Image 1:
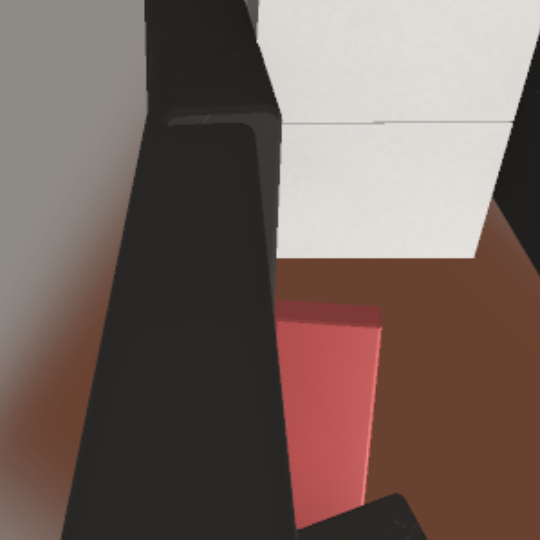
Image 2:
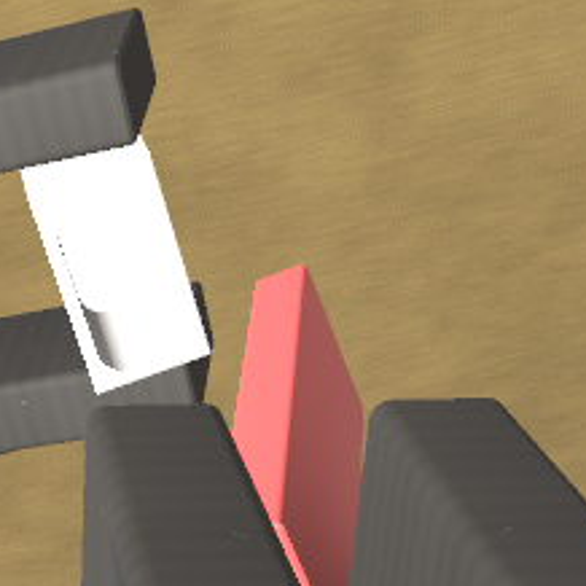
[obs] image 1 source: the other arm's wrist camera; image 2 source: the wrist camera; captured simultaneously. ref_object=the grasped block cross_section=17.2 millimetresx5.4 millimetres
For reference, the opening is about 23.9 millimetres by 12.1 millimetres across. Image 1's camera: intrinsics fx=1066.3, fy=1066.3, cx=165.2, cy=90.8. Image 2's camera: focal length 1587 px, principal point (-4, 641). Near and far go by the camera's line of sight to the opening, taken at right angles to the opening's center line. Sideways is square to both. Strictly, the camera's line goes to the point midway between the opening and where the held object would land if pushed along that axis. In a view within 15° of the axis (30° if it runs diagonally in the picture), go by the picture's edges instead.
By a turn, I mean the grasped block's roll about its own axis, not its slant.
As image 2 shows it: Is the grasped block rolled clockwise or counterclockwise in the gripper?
Counterclockwise
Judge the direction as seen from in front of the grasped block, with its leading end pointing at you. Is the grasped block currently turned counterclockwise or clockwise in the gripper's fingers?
Clockwise
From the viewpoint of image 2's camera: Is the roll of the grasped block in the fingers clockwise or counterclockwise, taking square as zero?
Counterclockwise
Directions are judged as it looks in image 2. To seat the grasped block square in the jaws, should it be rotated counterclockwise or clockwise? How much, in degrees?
Clockwise, 27°
